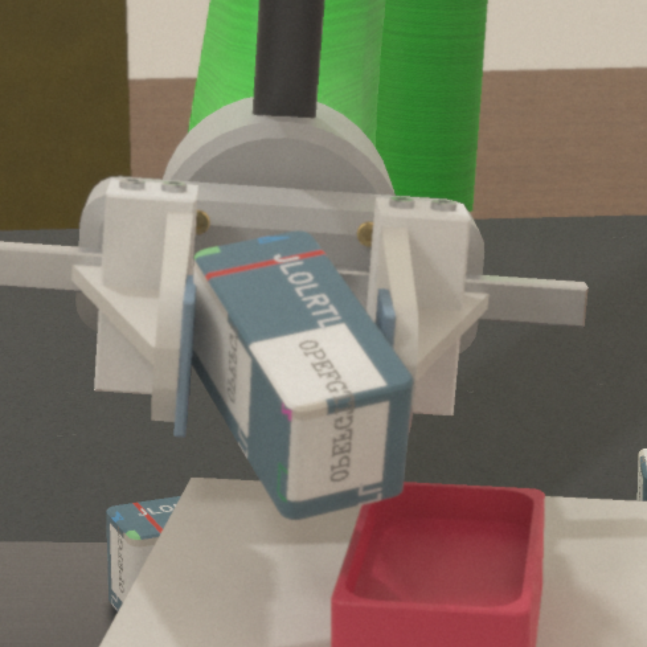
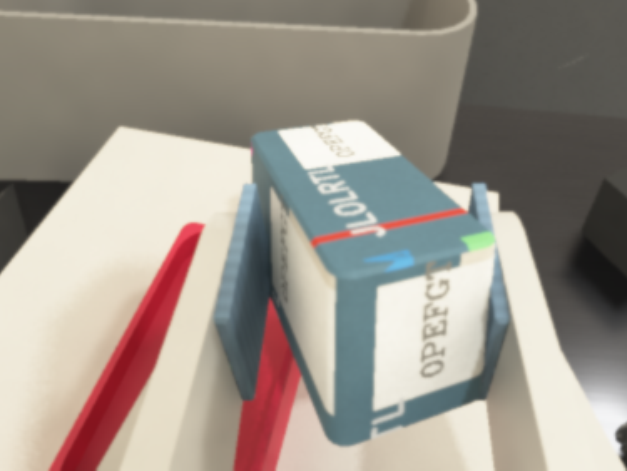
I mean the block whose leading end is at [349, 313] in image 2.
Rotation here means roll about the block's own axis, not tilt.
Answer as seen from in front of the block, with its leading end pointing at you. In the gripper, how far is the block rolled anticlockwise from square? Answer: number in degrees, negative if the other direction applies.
-23
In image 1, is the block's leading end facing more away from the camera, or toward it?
away
